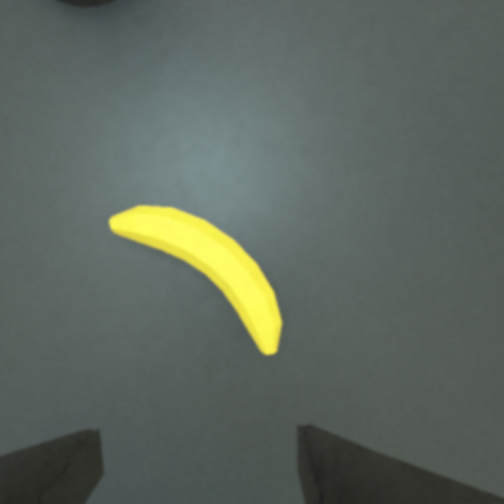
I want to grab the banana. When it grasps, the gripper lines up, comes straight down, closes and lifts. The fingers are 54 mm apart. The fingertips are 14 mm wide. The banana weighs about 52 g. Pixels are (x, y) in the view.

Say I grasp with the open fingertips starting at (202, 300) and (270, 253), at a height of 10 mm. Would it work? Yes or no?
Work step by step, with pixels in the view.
Way in: clear.
The fingers overlap it by 15 mm from their tips.
Width at the pads: 28 mm
Once gripped, the pads press on it about 5° from head-on.
Weight: about 52 g
Center of mass: (213, 265), 18 mm horizontally from the middle of where it's gripped
The pads can hold that.
Answer: Yes
